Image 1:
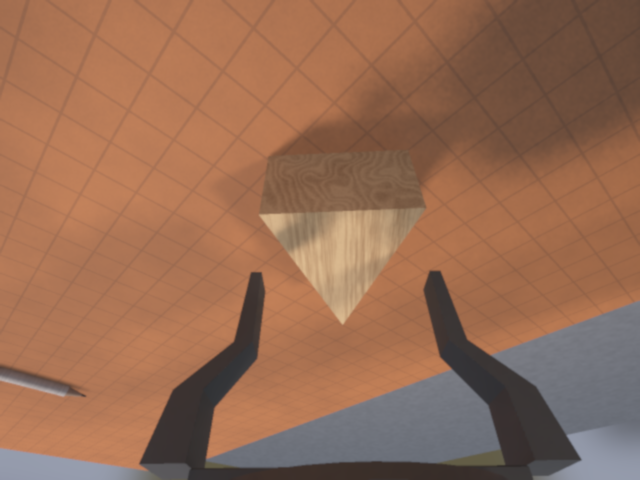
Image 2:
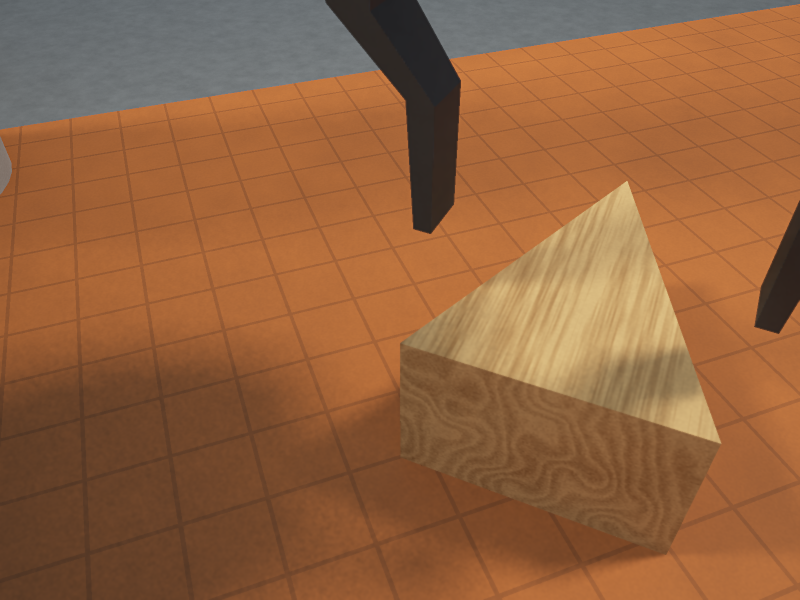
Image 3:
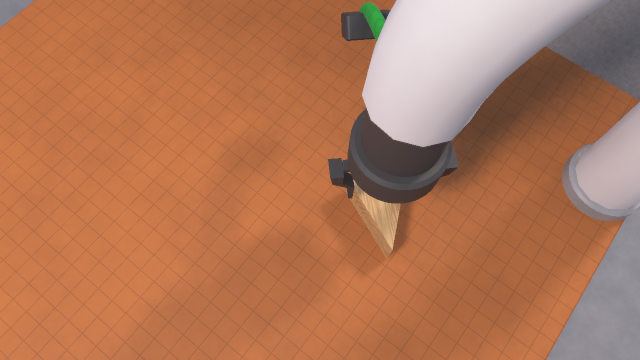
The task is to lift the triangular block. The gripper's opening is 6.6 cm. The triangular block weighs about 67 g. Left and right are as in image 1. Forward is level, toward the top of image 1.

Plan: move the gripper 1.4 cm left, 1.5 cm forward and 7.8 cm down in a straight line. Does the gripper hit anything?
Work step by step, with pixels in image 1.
Path of the gripper's tip: (344, 281) to (311, 144)
Height above the table: 5.6 cm to -2.2 cm
After 3.7 cm, a finger hits the triangular block at (409, 230).
Answer: Yes
